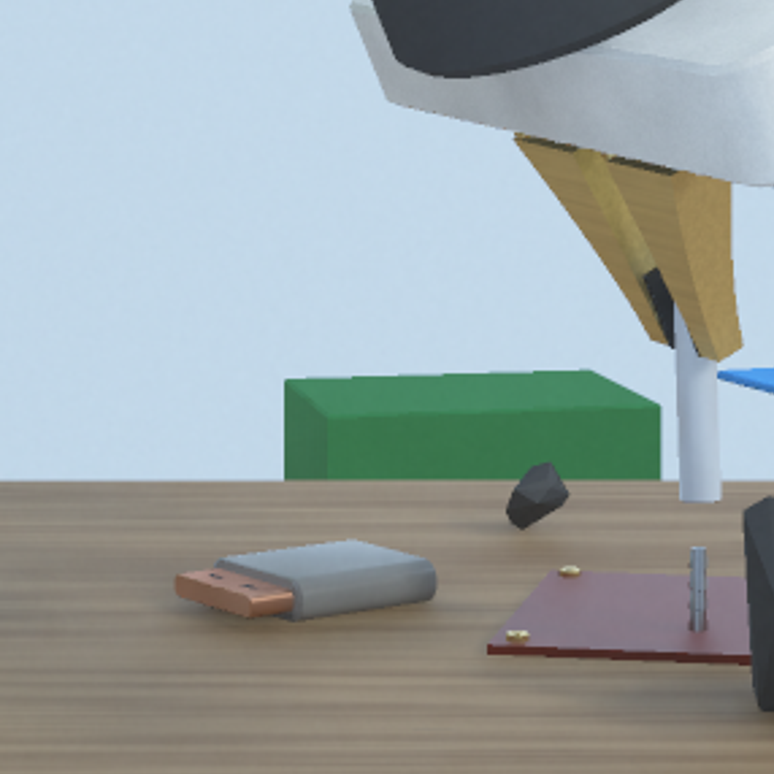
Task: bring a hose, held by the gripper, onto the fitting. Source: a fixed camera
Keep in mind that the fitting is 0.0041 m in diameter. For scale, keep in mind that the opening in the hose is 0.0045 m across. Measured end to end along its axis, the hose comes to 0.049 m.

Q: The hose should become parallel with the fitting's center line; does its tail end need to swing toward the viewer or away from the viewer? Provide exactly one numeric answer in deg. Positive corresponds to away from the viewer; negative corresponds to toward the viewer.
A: 0
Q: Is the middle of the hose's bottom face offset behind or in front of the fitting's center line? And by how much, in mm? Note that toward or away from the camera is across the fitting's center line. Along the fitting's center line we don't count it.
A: Hard to tell from this view: probably between 10.0 mm in front and 3.0 mm behind. I'd look again from closer, or from another side.
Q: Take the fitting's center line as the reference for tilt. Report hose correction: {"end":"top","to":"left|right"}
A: {"end":"top","to":"right"}
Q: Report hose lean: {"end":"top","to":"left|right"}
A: {"end":"top","to":"left"}
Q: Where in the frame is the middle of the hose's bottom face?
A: (700, 500)
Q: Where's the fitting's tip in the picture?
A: (698, 548)
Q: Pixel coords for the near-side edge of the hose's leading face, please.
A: (700, 503)
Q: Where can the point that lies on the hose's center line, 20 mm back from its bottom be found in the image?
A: (697, 405)
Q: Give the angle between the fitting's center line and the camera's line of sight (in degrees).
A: 79
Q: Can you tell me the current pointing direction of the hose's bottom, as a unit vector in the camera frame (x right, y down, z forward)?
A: [0.03, 1.00, 0.05]
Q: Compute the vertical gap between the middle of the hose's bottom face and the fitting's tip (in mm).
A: 11.1
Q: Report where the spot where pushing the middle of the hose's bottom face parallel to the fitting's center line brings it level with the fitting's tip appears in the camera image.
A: (700, 553)
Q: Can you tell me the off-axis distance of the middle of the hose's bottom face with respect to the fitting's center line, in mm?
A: 5.2
